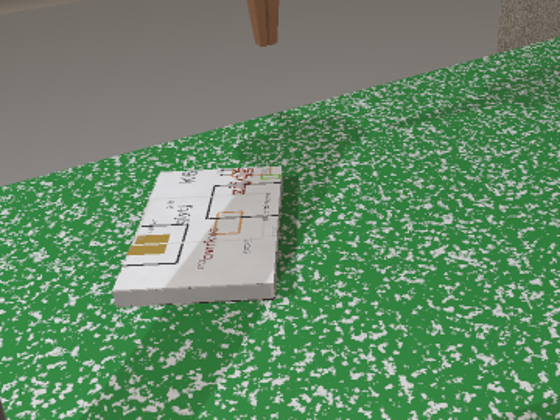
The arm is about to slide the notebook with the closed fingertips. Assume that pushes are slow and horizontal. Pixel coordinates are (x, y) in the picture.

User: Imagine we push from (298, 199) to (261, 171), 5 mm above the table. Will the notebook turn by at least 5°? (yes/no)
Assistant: yes
